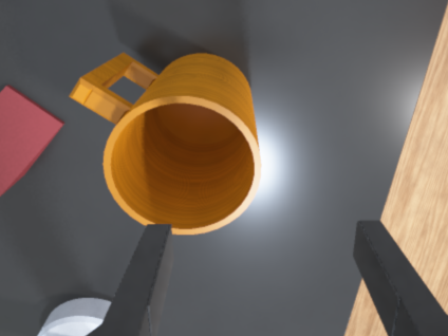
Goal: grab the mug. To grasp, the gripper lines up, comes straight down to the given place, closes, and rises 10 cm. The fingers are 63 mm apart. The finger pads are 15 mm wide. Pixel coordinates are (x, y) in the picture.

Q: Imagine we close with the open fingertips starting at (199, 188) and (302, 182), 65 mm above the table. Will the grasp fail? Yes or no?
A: Yes
